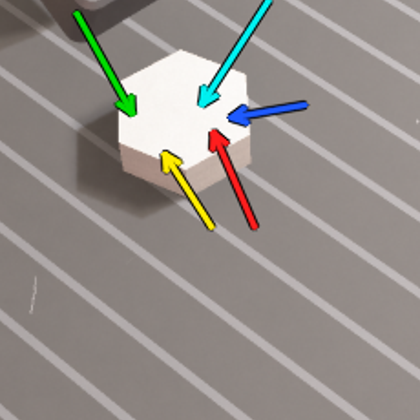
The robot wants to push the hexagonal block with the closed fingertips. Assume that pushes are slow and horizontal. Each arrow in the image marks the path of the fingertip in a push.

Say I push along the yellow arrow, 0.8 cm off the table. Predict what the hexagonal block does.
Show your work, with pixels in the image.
The push goes from [211, 227] to [164, 154].
In the image, it goes mostly up.
The center of mass is at [184, 122].
The push's line passes left of the center of mass.
Pushing up, left of the center of mass, turns it clockwise.
Answer: It slides, and turns clockwise by about 25° (seen from above).
